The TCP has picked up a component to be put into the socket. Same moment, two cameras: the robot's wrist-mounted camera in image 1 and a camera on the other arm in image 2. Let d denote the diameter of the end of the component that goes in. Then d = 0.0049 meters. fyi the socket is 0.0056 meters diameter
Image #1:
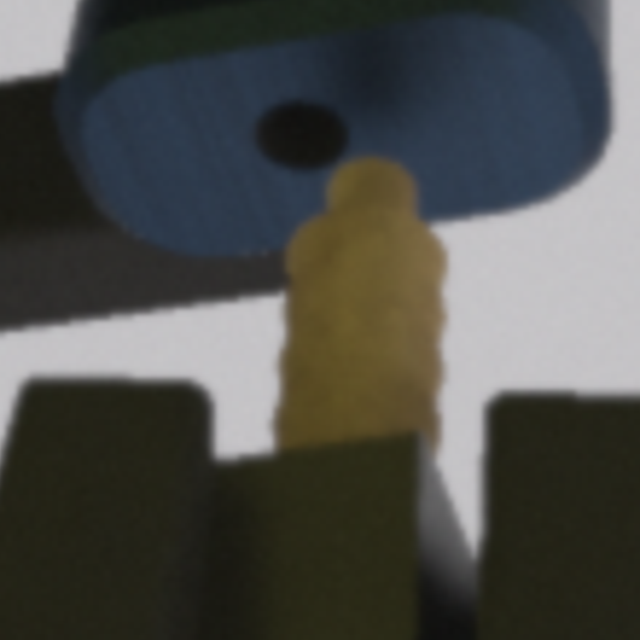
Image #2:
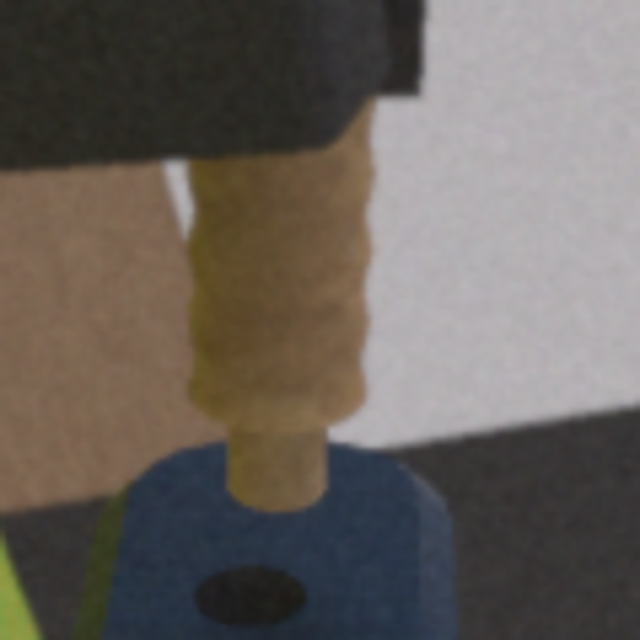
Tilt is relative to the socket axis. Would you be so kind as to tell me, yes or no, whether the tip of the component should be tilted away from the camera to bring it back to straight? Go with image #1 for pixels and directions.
Yes

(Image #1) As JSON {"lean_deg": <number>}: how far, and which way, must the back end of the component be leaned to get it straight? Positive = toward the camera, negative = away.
{"lean_deg": 2.0}

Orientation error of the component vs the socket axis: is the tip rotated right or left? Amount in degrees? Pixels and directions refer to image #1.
0.4° left

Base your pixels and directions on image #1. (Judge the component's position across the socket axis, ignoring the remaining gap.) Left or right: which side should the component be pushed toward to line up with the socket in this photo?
left
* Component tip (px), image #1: (373, 187)
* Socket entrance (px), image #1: (301, 136)
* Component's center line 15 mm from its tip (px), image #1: (359, 394)
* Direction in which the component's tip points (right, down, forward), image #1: [0.04, -0.70, 0.71]
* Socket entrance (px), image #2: (250, 596)
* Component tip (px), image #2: (276, 487)
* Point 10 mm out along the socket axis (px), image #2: (243, 421)
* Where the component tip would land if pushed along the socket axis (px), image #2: (278, 551)
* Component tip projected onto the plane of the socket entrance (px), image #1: (376, 140)
